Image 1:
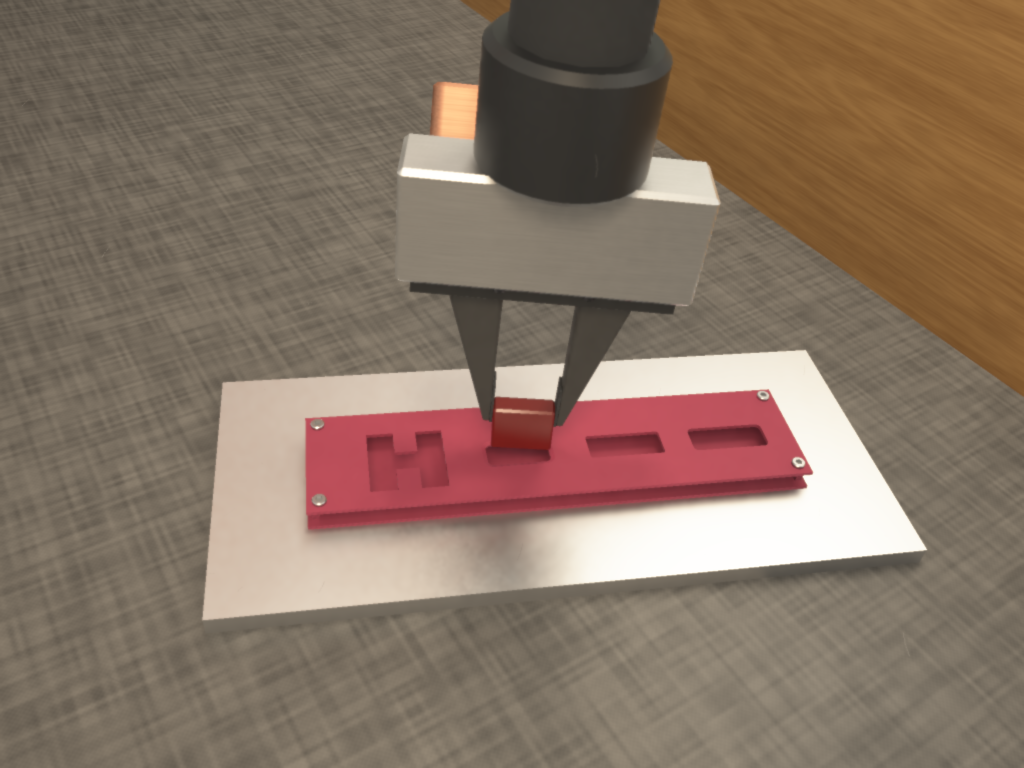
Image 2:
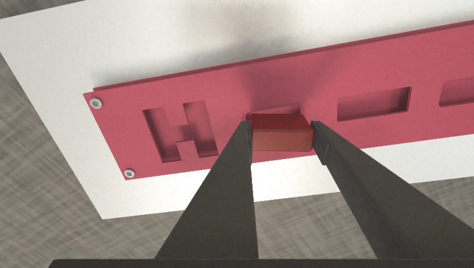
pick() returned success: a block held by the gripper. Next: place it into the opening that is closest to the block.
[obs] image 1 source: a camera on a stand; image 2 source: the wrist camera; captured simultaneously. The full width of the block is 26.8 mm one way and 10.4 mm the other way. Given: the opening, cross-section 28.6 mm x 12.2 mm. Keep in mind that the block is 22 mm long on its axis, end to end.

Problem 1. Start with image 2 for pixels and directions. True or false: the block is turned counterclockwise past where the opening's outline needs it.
False
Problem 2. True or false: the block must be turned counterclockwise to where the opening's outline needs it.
True
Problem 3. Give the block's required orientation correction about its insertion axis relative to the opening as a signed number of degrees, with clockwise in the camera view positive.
-10.2°
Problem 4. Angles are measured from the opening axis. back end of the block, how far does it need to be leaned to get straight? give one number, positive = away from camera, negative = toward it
+4.5°
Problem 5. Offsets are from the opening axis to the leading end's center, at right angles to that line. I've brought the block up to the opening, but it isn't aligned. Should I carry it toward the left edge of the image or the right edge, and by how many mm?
The left edge, 1 mm
